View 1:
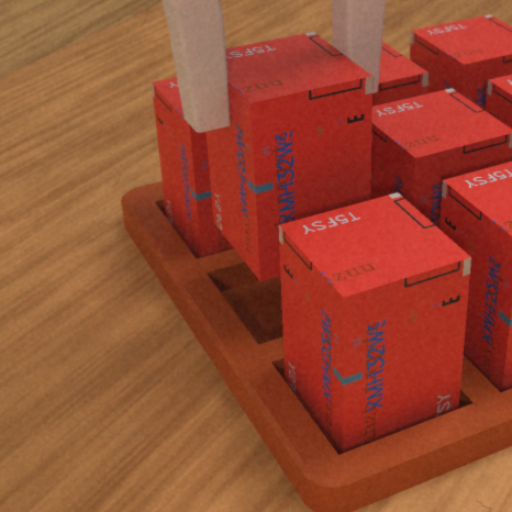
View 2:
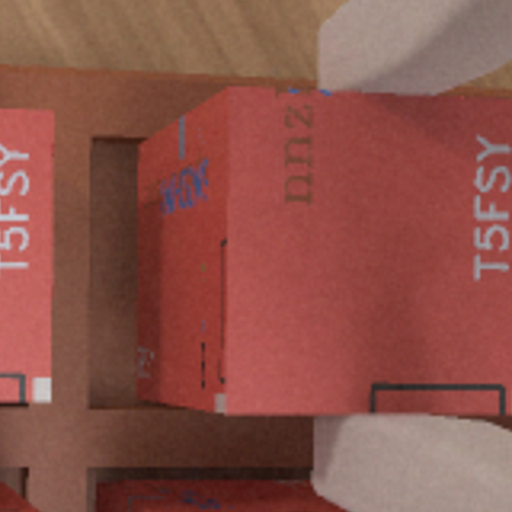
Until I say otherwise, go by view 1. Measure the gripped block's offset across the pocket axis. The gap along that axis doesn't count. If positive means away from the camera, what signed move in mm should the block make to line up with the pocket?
-1 mm

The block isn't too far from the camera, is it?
Yes, it is.
